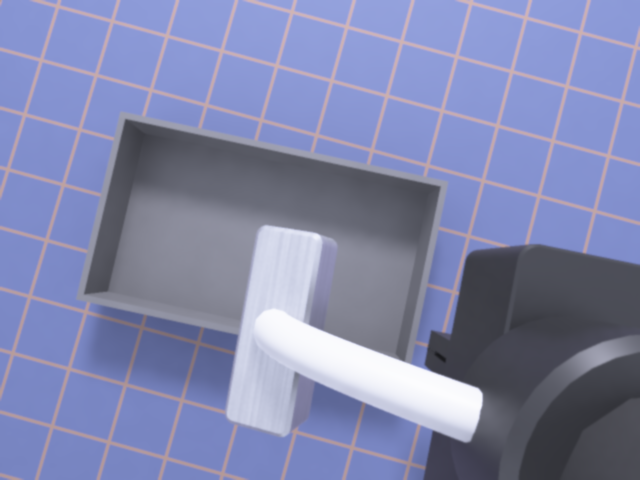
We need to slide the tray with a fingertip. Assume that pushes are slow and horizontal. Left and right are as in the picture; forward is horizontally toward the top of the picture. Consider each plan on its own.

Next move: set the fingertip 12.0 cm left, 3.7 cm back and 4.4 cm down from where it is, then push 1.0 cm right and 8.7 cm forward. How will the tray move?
It slides along with almost no turn.

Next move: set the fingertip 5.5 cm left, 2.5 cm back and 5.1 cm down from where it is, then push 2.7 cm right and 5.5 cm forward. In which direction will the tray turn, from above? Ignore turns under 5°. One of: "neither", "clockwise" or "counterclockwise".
counterclockwise

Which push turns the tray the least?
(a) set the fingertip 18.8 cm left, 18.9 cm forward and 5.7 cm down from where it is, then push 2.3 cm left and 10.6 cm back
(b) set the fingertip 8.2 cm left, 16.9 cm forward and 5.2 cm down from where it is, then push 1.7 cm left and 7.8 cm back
(b)

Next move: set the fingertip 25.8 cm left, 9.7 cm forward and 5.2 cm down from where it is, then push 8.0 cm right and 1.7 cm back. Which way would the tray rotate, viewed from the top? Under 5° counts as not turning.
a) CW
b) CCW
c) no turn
c

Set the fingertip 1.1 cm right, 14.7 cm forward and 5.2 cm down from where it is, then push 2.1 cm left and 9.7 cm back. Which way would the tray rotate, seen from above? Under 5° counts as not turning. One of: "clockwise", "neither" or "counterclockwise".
clockwise

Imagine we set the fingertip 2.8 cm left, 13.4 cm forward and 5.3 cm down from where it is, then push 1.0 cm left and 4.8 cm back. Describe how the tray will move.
It slides, and turns clockwise by about 15° (seen from above).
